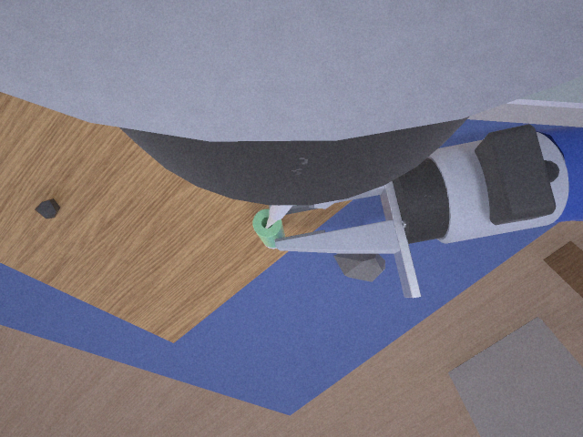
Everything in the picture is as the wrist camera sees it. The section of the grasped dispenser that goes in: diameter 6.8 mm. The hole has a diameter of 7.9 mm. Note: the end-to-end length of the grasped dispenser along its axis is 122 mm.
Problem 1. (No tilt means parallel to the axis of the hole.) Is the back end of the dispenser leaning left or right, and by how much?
Right, 11°
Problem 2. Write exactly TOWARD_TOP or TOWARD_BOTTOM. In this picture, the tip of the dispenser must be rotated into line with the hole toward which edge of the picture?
TOWARD_BOTTOM
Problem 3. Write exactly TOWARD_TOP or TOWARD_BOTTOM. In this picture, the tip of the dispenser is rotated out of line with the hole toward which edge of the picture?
TOWARD_TOP
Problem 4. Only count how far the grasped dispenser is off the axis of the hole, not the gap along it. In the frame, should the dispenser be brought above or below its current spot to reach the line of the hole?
Above
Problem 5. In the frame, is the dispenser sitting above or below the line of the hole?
Below
